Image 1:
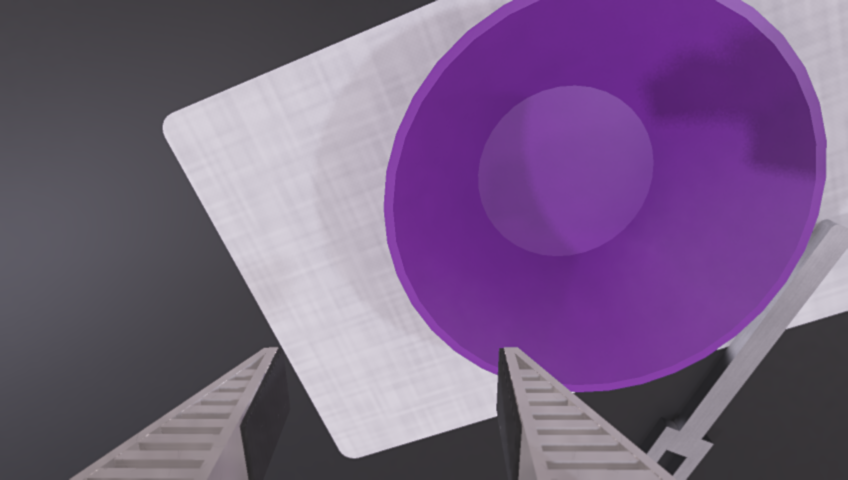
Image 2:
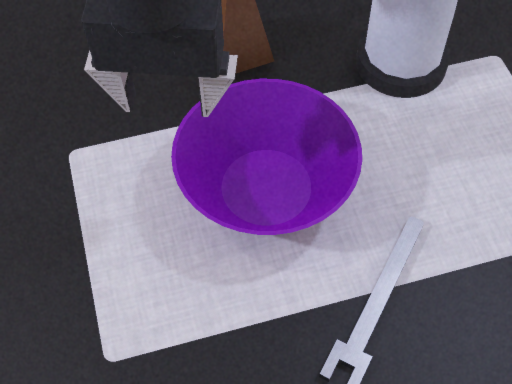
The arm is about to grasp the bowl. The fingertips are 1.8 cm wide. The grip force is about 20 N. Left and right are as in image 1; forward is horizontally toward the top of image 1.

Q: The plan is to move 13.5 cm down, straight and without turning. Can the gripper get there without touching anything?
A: No

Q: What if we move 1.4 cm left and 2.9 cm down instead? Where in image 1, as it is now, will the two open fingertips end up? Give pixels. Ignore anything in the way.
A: (263, 320) and (436, 319)

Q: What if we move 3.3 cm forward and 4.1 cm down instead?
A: (312, 201) and (486, 200)

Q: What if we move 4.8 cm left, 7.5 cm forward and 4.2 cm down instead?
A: (124, 48) and (313, 46)

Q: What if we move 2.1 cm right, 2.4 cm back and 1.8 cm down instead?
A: (384, 410) and (560, 410)

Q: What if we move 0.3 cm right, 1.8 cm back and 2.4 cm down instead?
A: (323, 380) and (494, 380)

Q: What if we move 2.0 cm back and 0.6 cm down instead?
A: (299, 429) and (490, 429)
